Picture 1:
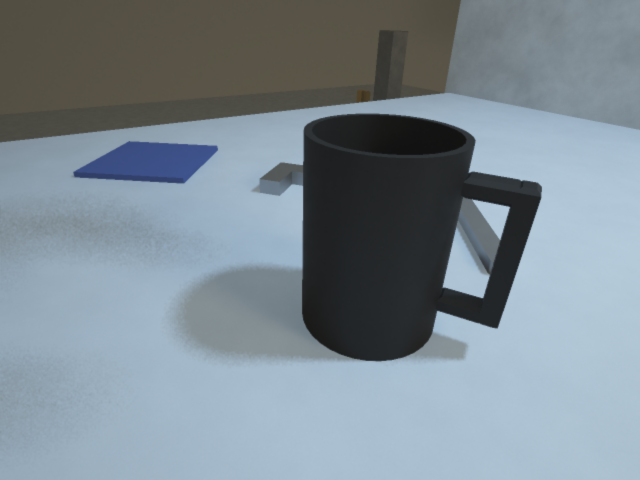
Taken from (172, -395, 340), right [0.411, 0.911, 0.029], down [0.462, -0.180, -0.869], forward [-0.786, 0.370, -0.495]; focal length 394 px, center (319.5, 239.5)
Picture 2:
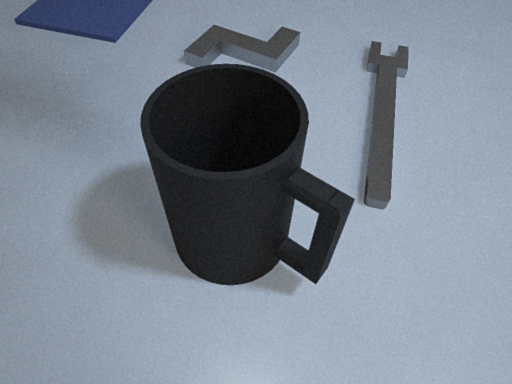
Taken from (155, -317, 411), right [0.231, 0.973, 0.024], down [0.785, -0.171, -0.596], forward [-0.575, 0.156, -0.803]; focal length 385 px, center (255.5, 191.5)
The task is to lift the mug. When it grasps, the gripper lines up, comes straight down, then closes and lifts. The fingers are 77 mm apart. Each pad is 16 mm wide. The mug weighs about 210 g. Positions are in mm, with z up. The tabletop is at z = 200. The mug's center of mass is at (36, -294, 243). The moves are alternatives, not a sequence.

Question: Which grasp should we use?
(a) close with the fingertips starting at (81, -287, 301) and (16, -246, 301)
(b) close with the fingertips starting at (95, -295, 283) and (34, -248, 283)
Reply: (b)
